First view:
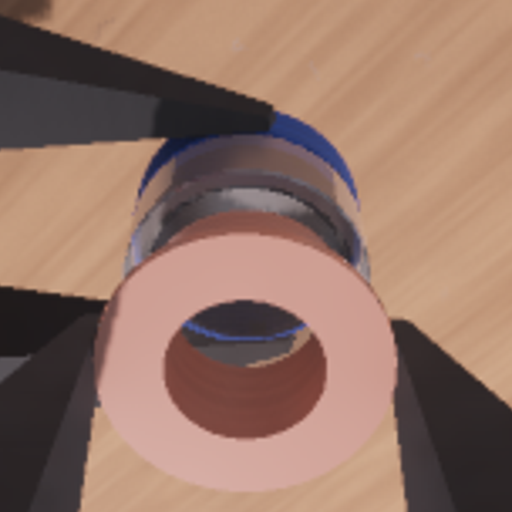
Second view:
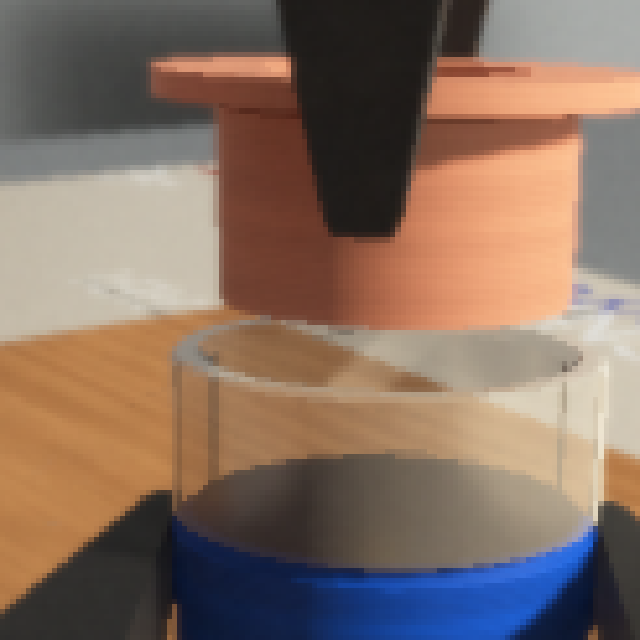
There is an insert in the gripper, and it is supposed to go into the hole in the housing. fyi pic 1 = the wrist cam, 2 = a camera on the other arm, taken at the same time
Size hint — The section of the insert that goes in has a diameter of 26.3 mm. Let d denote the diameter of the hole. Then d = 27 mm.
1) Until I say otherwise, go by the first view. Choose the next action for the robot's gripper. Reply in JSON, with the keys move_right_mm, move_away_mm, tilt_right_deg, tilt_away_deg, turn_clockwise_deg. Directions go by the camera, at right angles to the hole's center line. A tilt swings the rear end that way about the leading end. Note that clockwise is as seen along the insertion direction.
{"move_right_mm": 0.0, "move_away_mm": -0.3, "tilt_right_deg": 0, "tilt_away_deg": 0, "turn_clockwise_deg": 0}
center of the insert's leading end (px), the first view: [246, 303]
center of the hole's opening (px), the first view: [246, 287]
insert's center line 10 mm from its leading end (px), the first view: [245, 343]
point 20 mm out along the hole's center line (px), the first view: [245, 367]
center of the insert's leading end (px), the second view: [394, 296]
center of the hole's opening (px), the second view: [389, 349]
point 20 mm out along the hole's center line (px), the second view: [395, 78]
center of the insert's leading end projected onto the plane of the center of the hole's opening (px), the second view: [392, 349]
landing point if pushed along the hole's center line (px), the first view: [247, 288]
